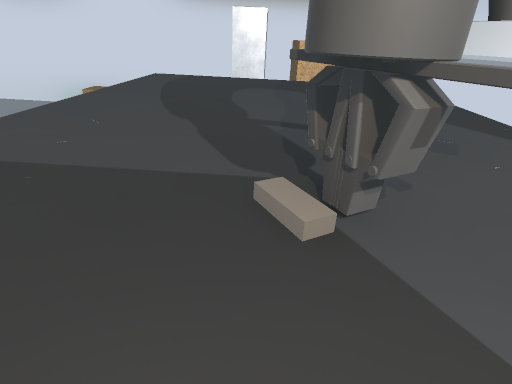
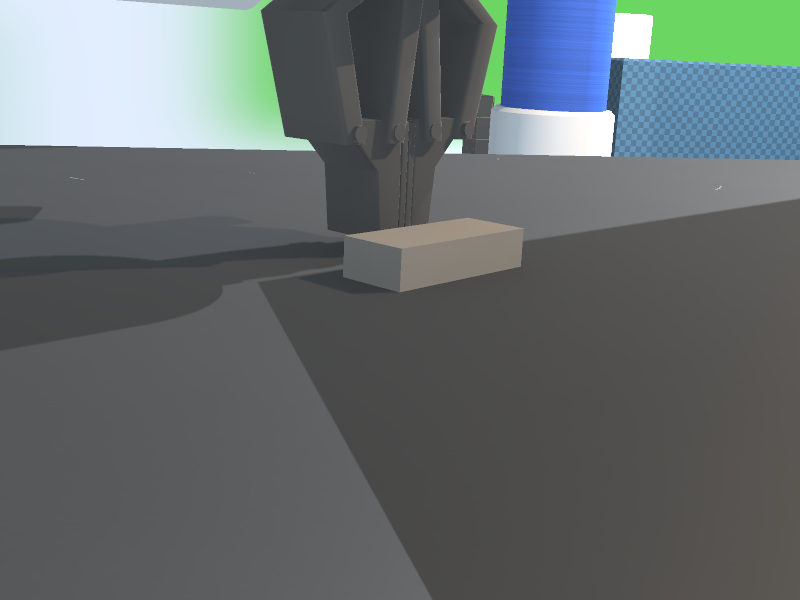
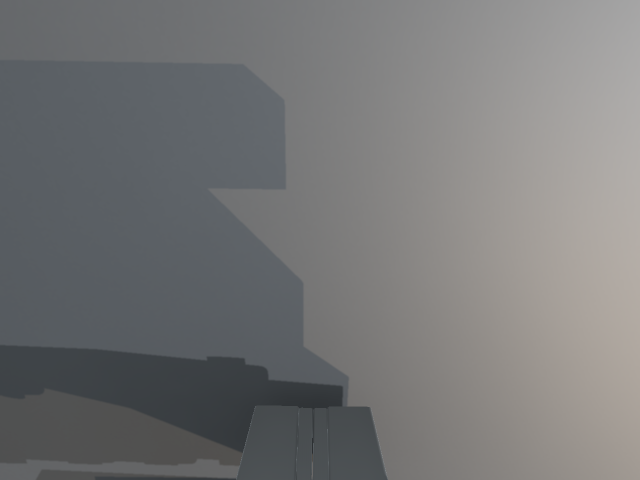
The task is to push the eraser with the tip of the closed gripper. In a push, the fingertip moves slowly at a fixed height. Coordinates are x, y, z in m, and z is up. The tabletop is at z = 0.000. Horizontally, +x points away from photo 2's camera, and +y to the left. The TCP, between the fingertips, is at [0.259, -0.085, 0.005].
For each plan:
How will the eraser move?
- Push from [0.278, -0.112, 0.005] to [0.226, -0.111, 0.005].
It slides, and turns clockwise by about 65° (seen from above).
